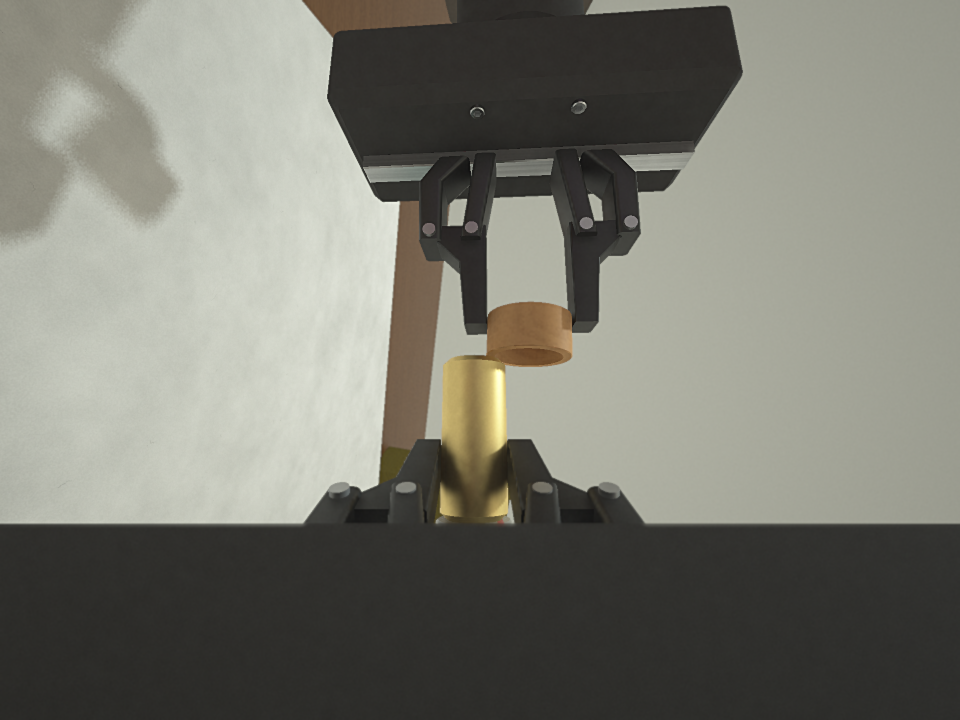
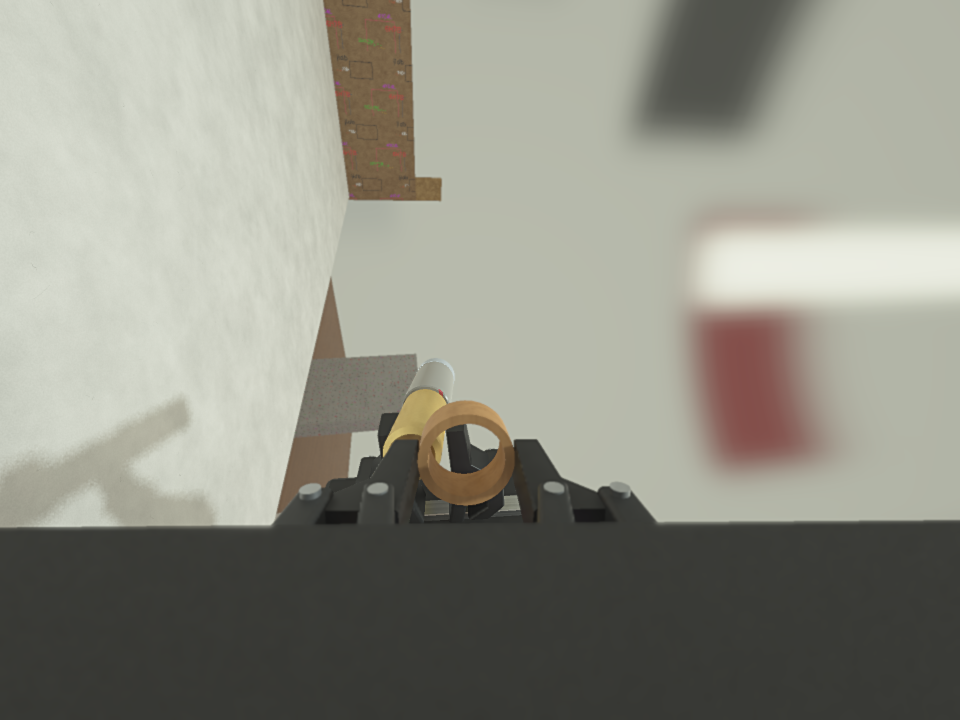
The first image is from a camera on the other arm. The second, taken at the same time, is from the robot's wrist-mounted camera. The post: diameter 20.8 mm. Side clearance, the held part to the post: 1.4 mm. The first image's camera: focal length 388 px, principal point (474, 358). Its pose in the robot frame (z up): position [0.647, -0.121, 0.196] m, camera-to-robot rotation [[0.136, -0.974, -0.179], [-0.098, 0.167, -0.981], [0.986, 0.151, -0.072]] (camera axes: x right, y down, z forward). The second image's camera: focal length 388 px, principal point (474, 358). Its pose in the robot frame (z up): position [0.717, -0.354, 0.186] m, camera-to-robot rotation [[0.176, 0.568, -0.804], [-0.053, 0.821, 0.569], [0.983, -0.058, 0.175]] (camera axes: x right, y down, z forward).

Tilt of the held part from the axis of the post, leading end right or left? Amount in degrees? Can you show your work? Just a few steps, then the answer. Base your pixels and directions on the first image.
Leading end at (528, 357)
10 mm back along its center line: (528, 330)
If it were straight, that would be at (527, 330)
The difference has a component of 1.2 px right
At about 2.84 px/mm, that's 1.2 / 2.84 = 0.4 mm
Its rear end leans asin(0.4 / 10) = 2° that way, so its leading end points left
=> Left, 2°

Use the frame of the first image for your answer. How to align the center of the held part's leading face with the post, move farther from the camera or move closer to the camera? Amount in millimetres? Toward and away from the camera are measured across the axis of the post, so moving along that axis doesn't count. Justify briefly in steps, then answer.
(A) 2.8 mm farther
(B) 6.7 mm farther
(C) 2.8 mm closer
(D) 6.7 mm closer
The first image: leading end at (528, 357), post at (474, 360)
The second image: leading end at (464, 441), post at (411, 456)
Let g be the gap along the axis, d the offset away from the first image's camera, and s the offset to the right in the first image
s ≈ 18.5 mm
In the first image it looks 1.1 mm out along the axis: 0.97 g - 0.22 d + 0.02 s = 1.1
In the second image it looks -9.3 mm out along the axis: 0.46 g - 0.85 d - 0.25 s = -9.3
Solving: g = 2.3 mm, d = 6.7 mm
=> D
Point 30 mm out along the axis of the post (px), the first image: (474, 277)
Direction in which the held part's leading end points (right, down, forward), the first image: [-0.04, 0.97, -0.25]
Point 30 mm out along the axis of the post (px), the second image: (396, 506)
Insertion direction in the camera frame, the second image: [-0.02, -0.21, 0.98]
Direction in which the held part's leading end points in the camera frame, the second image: [-0.06, -0.18, 0.98]
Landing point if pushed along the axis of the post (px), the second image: (464, 439)
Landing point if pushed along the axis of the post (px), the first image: (528, 364)
